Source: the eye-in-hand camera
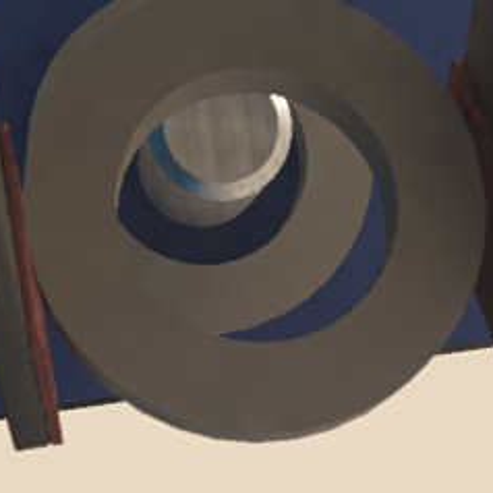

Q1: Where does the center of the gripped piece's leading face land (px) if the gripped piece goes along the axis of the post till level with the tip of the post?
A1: (232, 242)
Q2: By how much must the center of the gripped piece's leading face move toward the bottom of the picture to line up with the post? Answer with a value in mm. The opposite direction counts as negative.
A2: -11.5
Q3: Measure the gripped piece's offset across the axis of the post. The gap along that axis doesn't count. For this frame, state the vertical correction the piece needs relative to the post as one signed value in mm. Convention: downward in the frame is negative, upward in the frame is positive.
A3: +11.5 mm
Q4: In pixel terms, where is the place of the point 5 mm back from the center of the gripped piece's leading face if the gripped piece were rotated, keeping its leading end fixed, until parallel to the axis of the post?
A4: (259, 215)
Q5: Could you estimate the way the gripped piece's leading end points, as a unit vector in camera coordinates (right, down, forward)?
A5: [-0.11, 0.11, 0.99]
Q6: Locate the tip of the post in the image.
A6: (221, 124)
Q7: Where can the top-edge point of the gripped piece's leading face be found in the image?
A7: (247, 11)
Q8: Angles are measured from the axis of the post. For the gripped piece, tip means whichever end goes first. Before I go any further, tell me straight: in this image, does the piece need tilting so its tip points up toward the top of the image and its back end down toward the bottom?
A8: Yes
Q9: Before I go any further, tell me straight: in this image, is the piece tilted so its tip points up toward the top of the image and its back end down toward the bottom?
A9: No
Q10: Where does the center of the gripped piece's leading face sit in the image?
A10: (251, 223)
